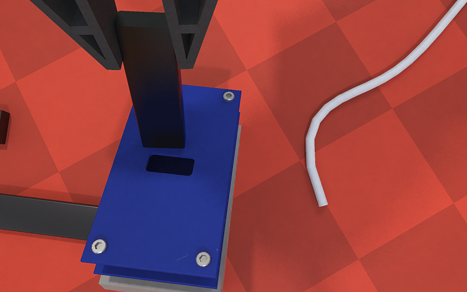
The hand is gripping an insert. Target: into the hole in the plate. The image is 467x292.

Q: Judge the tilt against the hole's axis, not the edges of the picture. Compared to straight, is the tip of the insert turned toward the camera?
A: Yes
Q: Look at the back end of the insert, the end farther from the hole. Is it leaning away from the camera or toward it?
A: Away
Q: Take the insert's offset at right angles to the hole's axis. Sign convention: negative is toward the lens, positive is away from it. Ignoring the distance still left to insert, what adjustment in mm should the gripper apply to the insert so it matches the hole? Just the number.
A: -10.6
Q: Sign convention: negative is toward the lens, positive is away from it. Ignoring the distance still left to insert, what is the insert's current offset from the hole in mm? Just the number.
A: 10.6
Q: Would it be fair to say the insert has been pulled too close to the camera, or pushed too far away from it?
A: pushed
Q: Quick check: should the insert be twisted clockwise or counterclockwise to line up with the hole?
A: clockwise
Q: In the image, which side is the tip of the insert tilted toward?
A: Left
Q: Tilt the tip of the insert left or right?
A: Right
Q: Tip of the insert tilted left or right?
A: Left
